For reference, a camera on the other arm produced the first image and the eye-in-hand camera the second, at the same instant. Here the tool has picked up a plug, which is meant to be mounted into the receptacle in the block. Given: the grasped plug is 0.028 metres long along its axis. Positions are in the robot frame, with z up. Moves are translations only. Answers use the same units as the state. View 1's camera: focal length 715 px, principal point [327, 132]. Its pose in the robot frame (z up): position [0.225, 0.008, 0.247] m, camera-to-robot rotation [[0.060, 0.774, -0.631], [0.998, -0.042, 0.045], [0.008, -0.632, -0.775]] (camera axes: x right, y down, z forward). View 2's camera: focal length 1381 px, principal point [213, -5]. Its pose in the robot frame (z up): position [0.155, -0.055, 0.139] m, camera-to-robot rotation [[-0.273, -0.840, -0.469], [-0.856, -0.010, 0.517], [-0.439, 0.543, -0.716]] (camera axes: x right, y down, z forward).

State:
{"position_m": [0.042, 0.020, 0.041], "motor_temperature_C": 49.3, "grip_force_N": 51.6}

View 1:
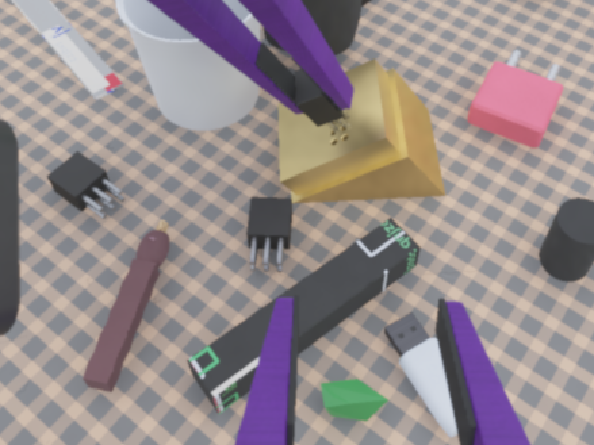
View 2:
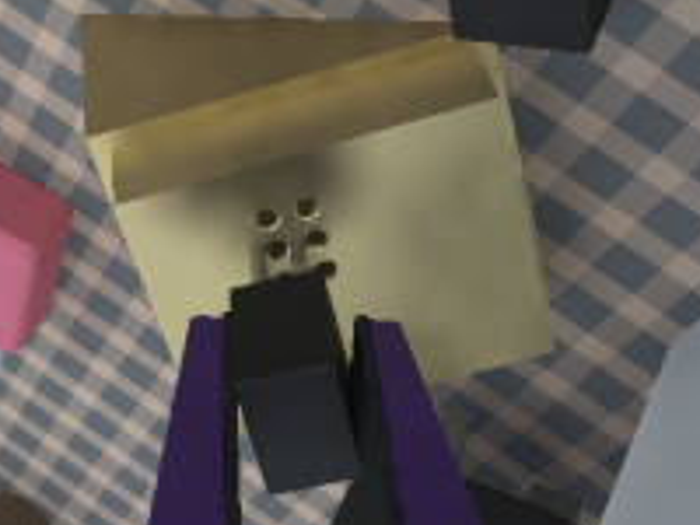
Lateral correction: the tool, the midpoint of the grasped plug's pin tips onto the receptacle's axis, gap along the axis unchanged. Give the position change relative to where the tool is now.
[0.004, -0.002, -0.001]
